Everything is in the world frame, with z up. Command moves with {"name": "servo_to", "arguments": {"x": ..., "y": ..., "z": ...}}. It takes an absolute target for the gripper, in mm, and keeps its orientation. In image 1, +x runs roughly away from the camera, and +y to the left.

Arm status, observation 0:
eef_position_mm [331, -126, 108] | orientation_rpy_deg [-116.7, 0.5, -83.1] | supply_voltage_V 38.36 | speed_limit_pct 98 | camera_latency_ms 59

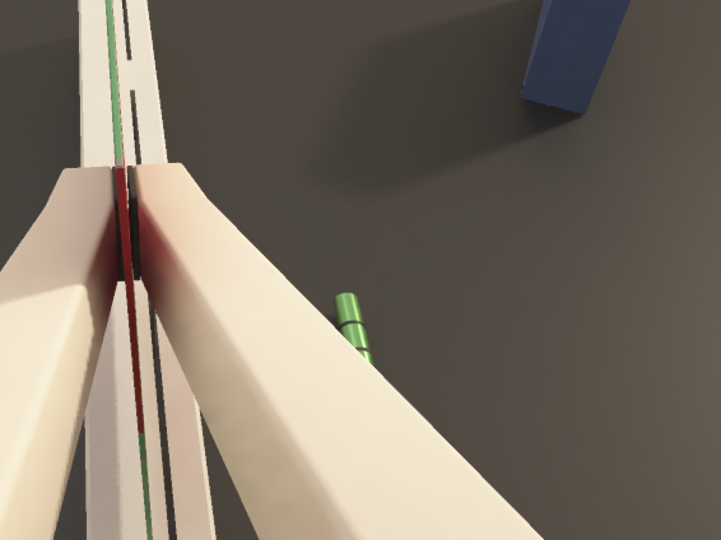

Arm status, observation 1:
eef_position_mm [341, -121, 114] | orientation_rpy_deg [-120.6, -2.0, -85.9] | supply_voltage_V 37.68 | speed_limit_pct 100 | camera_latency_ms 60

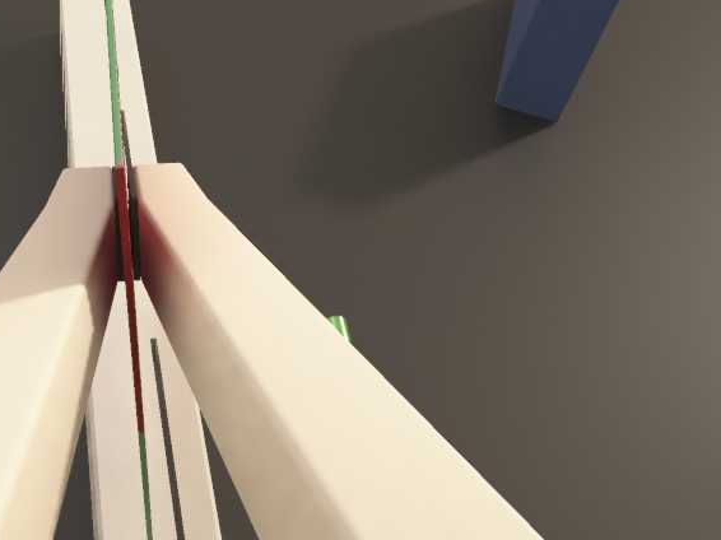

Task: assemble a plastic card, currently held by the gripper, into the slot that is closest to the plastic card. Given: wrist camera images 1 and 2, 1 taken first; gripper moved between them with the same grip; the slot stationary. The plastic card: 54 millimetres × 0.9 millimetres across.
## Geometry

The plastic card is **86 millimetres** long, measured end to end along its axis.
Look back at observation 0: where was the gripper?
[331, -126, 108]

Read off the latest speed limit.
100%
